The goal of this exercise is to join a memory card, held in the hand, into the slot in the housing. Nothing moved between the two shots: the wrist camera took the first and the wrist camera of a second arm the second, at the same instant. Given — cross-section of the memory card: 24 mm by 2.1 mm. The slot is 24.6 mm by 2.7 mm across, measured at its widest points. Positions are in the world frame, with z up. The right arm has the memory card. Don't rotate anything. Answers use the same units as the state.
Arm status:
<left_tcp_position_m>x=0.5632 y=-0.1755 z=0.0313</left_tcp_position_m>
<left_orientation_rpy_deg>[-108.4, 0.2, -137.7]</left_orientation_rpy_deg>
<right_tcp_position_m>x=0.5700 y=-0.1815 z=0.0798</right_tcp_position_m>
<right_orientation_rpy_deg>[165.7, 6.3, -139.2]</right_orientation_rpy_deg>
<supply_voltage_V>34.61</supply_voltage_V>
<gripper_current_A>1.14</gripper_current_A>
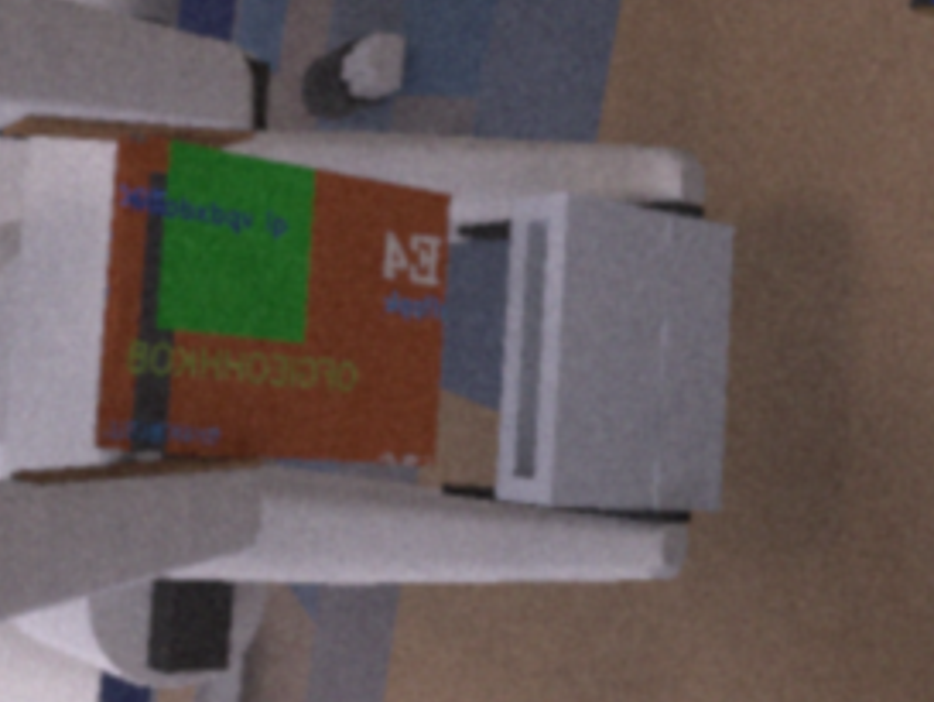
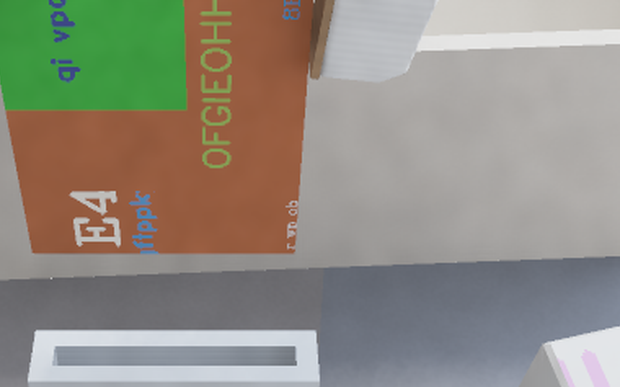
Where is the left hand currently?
x=0.5632 y=-0.1755 z=0.0313
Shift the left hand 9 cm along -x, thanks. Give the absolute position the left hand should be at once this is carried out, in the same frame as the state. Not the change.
x=0.4732 y=-0.1755 z=0.0313
